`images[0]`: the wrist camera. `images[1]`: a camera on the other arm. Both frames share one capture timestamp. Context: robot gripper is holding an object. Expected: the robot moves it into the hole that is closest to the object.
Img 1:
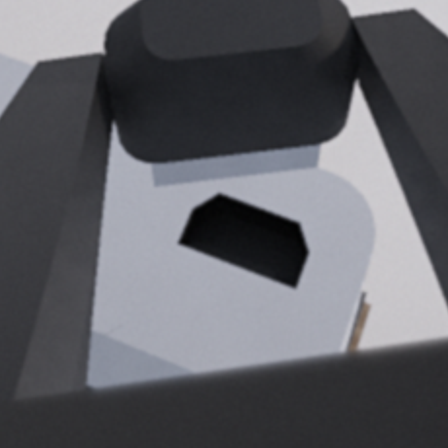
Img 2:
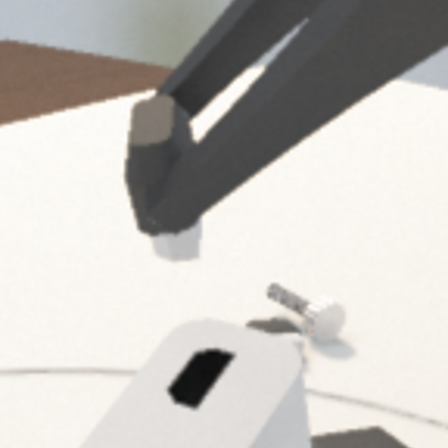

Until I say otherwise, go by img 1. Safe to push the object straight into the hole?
No. Roll the object 28.9° clockwise, as seen from its tail end. Move the object 1 mm right and 3 mm away from the camera. Then slide it straight in.
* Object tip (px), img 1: (231, 140)
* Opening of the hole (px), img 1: (247, 236)
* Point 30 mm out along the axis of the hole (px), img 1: (245, 153)
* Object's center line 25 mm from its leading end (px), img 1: (231, 20)
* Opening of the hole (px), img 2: (198, 376)
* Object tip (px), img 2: (179, 234)
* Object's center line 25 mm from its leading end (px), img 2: (152, 124)
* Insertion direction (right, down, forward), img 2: [0.19, 0.68, 0.71]
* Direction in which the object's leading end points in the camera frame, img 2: [0.22, 0.69, 0.69]
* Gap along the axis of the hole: 40 mm
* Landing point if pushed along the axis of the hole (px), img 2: (210, 380)
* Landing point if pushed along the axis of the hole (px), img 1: (238, 255)

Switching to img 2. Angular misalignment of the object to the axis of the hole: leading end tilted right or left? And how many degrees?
Right, 1.2°
